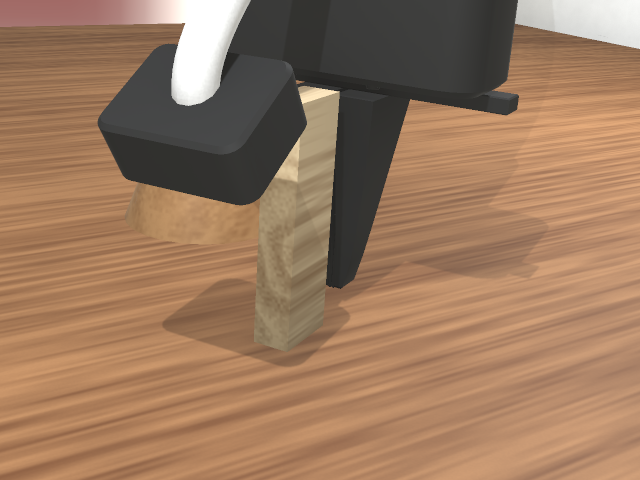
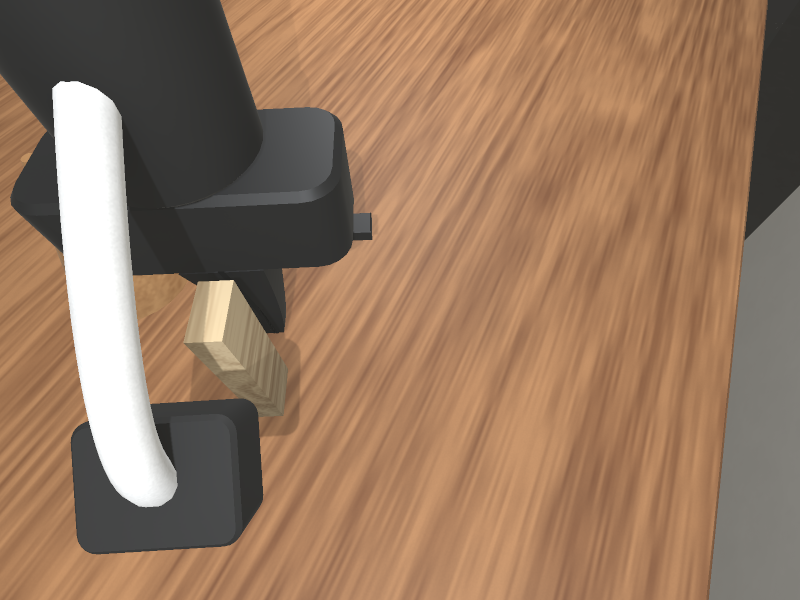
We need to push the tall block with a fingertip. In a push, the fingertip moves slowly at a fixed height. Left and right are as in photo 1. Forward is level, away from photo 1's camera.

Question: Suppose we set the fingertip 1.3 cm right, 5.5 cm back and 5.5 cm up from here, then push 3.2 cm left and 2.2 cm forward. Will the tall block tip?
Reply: Yes.
